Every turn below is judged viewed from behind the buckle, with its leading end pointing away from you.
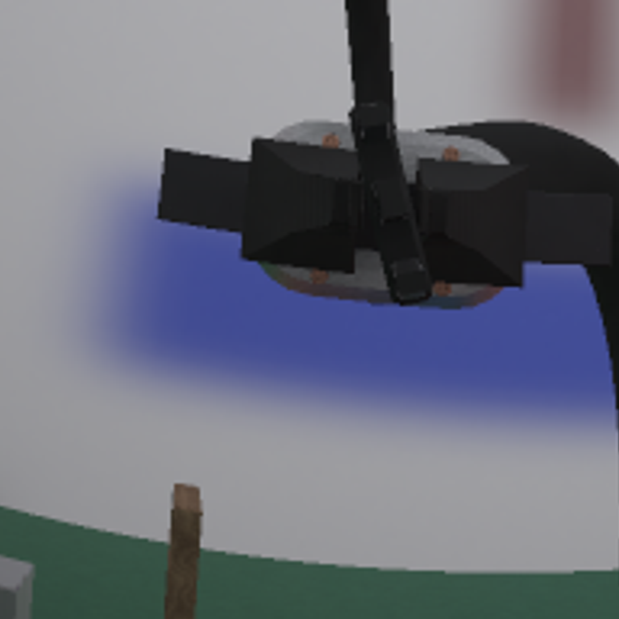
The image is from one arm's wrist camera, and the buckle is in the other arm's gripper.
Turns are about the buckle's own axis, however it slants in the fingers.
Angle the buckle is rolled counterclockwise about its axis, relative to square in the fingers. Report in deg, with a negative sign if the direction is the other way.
-17
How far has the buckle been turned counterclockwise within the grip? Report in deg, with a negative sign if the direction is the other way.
-17
